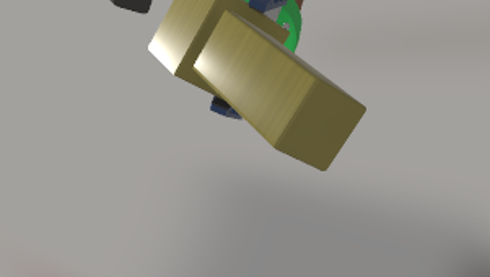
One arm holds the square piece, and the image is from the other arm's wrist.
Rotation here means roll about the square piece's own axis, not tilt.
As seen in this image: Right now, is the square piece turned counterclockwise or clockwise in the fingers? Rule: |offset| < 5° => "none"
Clockwise
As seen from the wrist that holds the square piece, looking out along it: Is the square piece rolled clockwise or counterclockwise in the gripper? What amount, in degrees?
Counterclockwise, 12°
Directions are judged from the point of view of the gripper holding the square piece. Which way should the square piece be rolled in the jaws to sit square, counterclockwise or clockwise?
Clockwise
